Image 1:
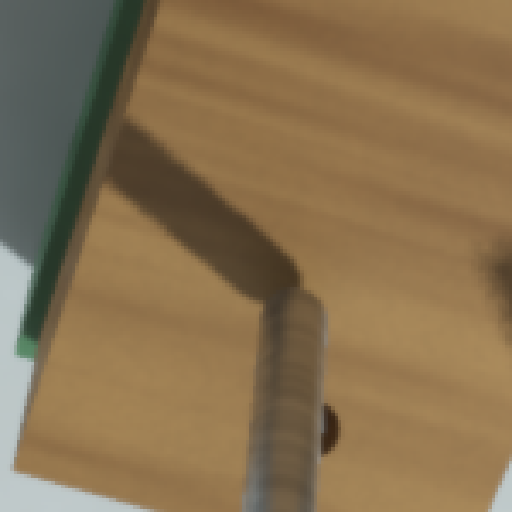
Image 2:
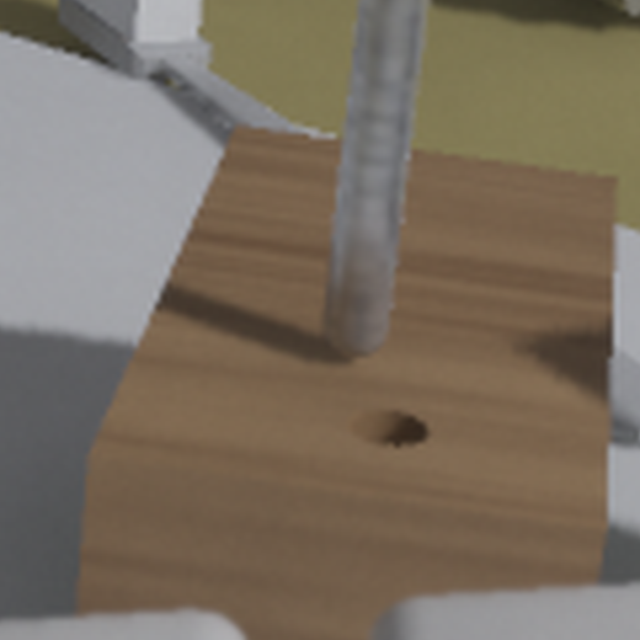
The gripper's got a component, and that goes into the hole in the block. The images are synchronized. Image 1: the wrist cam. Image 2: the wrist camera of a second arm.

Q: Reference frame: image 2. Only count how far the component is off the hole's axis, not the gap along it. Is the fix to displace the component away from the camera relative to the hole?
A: No
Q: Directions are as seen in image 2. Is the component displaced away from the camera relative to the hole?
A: Yes
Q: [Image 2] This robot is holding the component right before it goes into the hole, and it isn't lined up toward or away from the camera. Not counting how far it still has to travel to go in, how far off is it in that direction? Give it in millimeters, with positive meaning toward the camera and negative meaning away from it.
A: -10.3 mm
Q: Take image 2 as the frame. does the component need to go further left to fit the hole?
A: no
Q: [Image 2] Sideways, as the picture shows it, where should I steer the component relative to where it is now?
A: Further right
